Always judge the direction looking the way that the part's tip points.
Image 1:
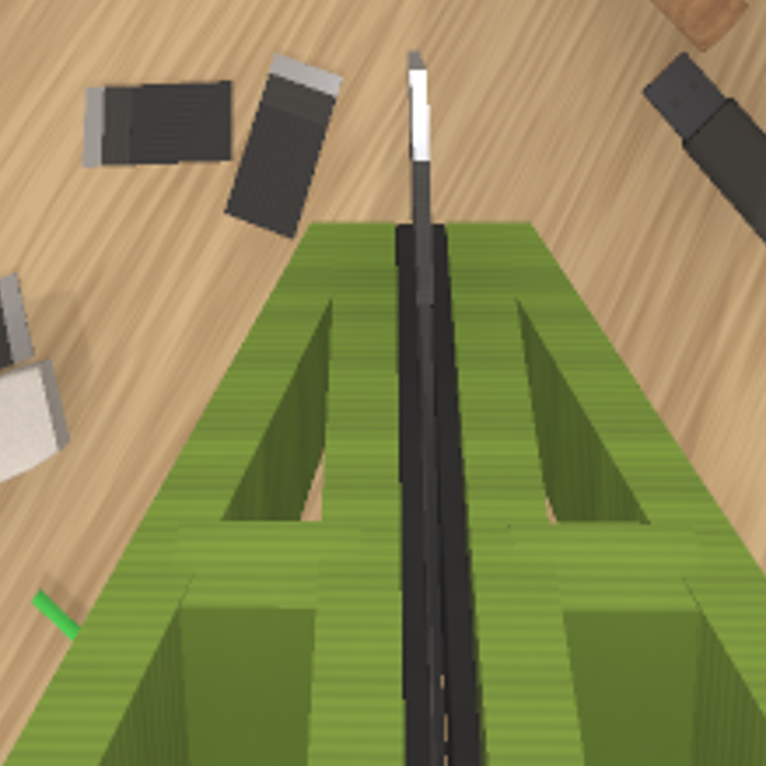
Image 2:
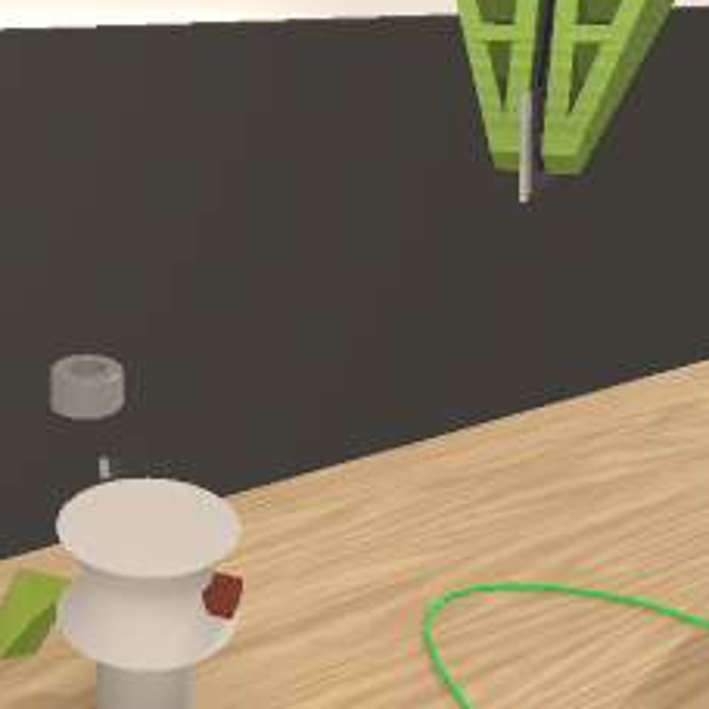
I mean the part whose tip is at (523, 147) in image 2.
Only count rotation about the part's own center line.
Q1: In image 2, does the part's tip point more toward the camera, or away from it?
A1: Toward

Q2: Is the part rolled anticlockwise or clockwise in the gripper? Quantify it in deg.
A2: 0°
